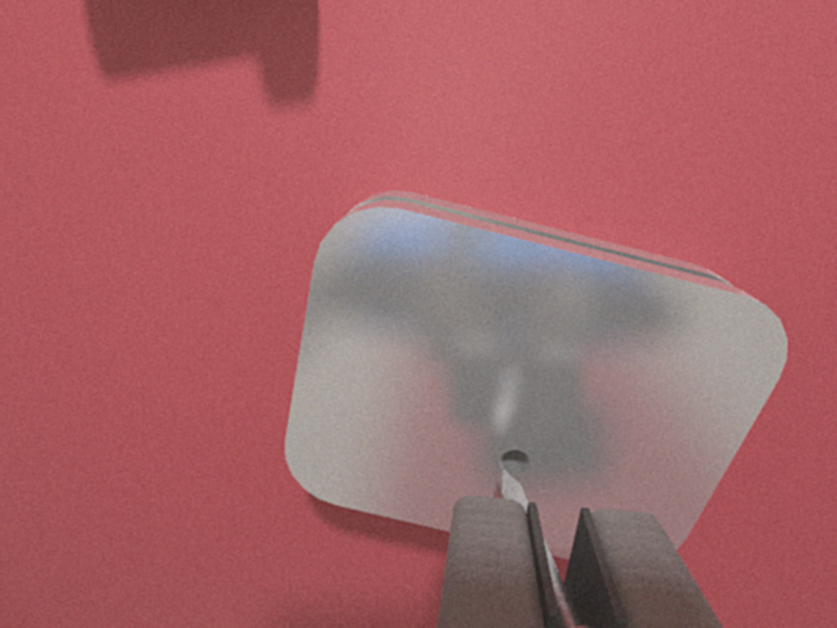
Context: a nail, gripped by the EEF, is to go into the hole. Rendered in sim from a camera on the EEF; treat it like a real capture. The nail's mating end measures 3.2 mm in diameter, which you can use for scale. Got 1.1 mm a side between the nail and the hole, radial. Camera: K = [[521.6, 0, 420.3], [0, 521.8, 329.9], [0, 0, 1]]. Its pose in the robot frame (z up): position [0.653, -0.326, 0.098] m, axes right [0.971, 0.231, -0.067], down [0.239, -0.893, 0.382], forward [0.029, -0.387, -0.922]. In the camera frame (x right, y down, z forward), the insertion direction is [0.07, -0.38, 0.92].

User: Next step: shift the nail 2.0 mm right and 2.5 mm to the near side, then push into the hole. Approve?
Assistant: No. That move goes the wrong way. Swing the nail's tail end 9.8° left, pivoting on its tip. Move the nail 2.0 mm right and 2.5 mm to the far side. Then guide it straight in.

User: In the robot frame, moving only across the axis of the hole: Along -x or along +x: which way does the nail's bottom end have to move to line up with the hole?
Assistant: +x

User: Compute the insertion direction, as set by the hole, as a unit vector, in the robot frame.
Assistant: [0.00, 0.00, -1.00]

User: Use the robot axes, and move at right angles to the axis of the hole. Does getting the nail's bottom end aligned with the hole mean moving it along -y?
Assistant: yes

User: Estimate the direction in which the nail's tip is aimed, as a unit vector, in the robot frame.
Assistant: [-0.16, -0.06, -0.99]

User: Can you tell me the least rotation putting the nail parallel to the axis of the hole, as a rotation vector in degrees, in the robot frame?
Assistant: [3, -9, 0]

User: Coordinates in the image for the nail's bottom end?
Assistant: (504, 470)

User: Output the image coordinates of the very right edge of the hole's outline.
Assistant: (529, 460)

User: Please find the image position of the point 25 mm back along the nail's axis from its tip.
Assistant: (553, 591)

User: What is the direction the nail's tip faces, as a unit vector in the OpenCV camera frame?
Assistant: [-0.10, -0.37, 0.93]

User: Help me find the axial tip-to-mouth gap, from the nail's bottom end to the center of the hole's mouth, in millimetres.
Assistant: 5.4 mm

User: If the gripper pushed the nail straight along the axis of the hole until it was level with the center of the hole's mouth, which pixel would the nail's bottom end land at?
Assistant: (501, 451)

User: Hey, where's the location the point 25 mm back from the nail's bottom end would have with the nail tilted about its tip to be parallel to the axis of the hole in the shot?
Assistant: (519, 594)
